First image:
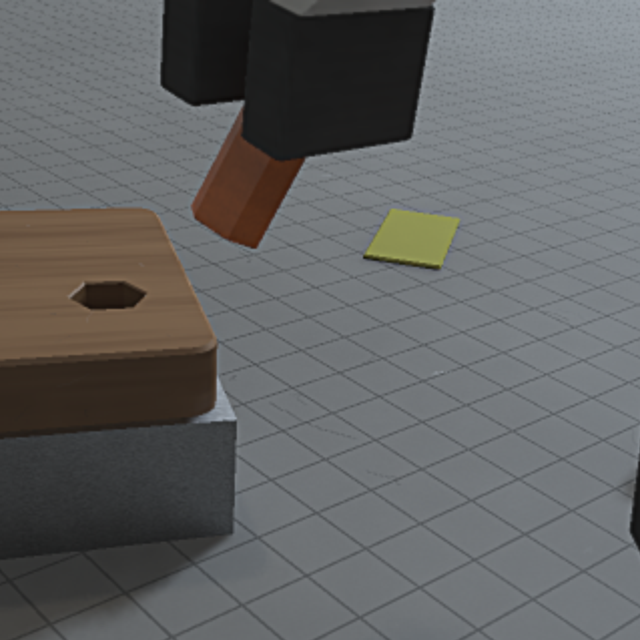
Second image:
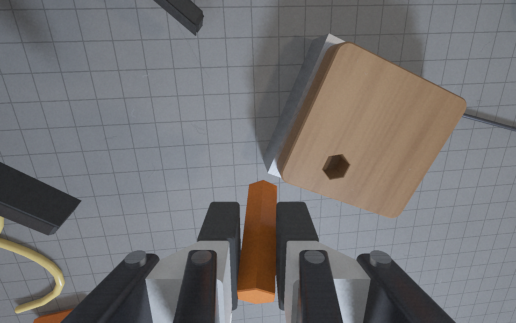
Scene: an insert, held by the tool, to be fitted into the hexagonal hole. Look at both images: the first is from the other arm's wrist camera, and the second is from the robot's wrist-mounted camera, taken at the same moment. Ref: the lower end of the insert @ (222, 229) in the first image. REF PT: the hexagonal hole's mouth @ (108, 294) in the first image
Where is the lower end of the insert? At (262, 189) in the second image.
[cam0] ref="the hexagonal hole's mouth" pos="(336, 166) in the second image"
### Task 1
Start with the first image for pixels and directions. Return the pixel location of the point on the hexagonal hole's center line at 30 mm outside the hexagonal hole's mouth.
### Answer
(102, 148)
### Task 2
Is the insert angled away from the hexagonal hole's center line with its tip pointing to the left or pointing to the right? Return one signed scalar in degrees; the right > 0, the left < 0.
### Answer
-26.8
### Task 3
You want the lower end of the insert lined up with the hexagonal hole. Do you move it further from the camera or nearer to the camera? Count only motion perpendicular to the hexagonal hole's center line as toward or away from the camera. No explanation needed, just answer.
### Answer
further
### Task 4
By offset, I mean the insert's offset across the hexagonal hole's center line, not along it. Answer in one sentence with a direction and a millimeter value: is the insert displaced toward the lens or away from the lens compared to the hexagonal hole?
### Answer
It is displaced 38 mm toward the lens.
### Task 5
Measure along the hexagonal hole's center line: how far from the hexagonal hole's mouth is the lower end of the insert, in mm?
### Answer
29 mm
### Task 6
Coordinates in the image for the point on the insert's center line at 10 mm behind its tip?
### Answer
(251, 175)
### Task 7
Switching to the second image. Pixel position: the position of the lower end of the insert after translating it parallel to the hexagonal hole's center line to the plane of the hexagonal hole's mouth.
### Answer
(256, 166)
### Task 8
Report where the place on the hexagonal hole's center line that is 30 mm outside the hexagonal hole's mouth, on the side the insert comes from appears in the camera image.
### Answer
(363, 190)
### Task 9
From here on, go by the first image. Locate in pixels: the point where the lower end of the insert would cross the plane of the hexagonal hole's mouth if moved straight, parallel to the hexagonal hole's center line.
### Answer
(219, 382)
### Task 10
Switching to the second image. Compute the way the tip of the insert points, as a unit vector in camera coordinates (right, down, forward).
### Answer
[0.07, -0.70, 0.71]
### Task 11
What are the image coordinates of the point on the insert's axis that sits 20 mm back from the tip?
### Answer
(260, 232)
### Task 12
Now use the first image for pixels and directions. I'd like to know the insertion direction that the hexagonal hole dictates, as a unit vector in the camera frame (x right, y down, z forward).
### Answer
[-0.07, 0.85, 0.53]
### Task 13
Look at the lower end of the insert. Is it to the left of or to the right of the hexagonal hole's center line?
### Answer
right
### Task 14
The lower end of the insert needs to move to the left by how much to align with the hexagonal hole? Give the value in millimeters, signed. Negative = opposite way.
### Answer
+21
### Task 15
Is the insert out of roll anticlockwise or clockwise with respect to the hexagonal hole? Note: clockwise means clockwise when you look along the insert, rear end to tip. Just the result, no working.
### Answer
anticlockwise
